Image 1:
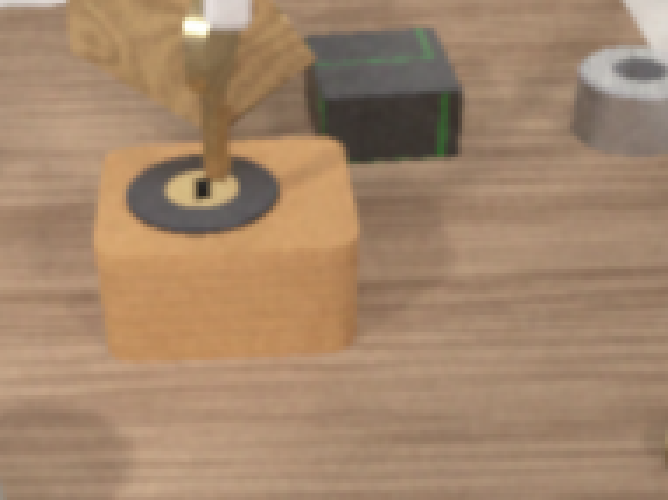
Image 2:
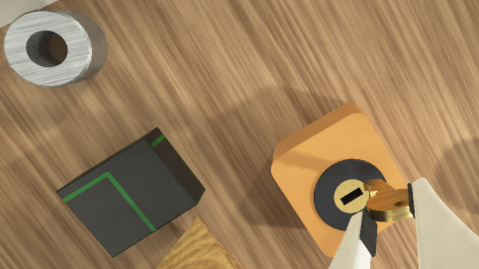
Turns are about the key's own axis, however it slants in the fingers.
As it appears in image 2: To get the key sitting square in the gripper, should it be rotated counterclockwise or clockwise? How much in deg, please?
23° counterclockwise
